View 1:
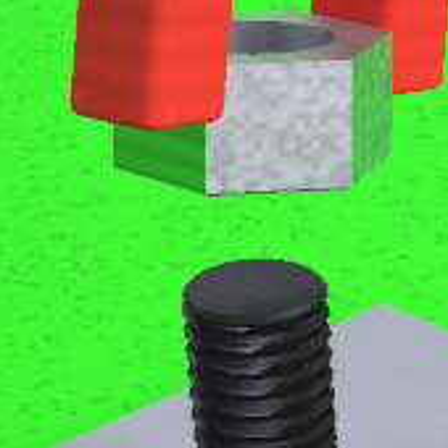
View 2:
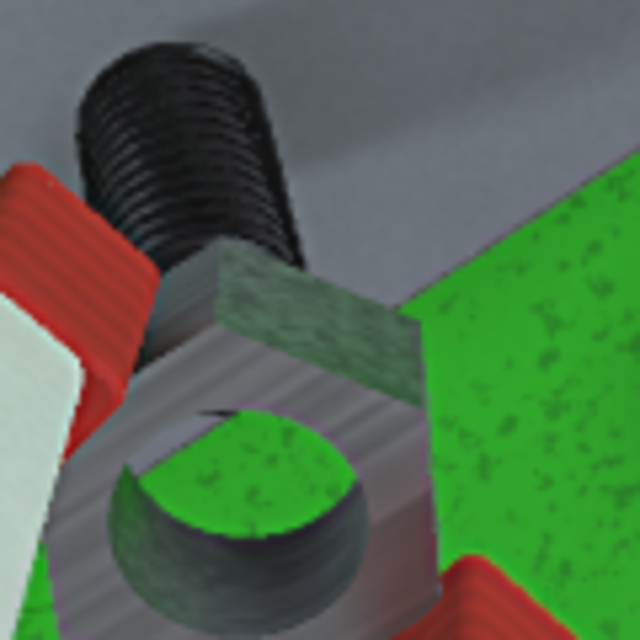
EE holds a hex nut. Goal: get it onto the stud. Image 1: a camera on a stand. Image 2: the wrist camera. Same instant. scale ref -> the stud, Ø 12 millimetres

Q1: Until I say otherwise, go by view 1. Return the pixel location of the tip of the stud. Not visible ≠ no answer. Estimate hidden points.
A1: [253, 286]
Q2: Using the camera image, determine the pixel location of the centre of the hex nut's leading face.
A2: [253, 162]
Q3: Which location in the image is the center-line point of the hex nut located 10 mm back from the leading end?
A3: [252, 39]
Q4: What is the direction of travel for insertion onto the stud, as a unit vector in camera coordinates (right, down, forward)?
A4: [0.11, 0.94, 0.32]
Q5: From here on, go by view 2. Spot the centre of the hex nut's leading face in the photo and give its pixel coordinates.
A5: [245, 428]
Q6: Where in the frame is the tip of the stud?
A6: [210, 331]
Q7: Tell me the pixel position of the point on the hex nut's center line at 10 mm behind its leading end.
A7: [239, 524]
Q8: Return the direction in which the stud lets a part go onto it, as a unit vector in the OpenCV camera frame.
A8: [-0.18, -0.53, 0.83]
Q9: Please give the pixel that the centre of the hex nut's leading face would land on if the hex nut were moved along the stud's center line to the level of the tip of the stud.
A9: [224, 320]
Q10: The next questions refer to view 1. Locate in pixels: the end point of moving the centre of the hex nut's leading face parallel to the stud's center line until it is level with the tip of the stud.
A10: [262, 289]
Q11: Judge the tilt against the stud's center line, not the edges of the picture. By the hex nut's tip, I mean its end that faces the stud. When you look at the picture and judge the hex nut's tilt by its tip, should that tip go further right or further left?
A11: The tip should go further right.
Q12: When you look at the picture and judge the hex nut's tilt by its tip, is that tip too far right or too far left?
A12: The tip is too far left.
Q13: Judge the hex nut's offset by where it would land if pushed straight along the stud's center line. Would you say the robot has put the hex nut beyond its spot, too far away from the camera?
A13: No
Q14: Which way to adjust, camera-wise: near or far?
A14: Far.
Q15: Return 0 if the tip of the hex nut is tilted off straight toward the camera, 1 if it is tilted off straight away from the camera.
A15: 0
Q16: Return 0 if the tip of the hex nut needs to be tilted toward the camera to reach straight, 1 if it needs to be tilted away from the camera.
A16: 1
